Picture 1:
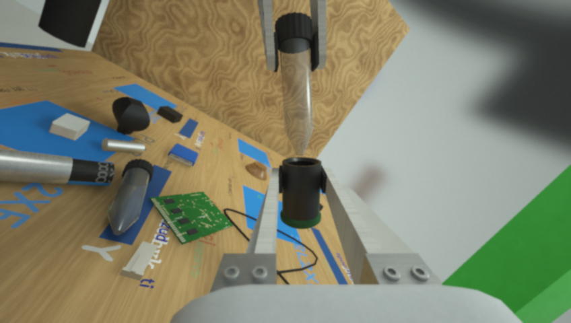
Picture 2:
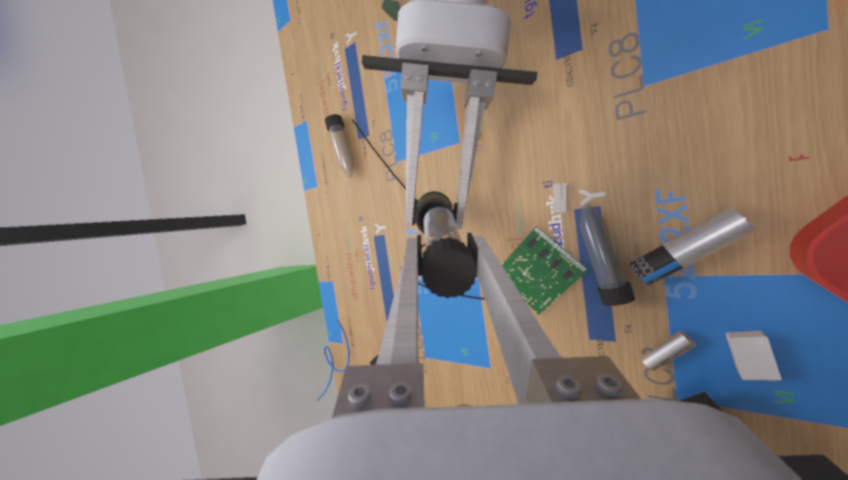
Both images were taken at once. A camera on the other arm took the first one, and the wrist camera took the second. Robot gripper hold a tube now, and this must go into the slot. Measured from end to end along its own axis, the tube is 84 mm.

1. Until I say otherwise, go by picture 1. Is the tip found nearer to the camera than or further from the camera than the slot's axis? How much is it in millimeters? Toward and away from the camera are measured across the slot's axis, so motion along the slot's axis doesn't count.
4.9 mm nearer
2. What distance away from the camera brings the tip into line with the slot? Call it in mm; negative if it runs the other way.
4.9
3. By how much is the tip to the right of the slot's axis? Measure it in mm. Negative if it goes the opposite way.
-1.0
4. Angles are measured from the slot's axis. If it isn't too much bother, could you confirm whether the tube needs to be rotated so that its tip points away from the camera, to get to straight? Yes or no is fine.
Yes
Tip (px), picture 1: (300, 155)
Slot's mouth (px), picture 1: (301, 161)
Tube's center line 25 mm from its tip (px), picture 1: (298, 117)
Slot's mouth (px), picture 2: (434, 218)
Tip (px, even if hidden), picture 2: (437, 212)
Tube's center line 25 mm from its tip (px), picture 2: (440, 226)
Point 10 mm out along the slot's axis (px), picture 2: (434, 220)
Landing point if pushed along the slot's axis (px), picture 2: (437, 211)
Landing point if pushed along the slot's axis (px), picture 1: (300, 163)
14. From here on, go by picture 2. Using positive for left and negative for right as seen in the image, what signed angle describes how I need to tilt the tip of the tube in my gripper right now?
-3°
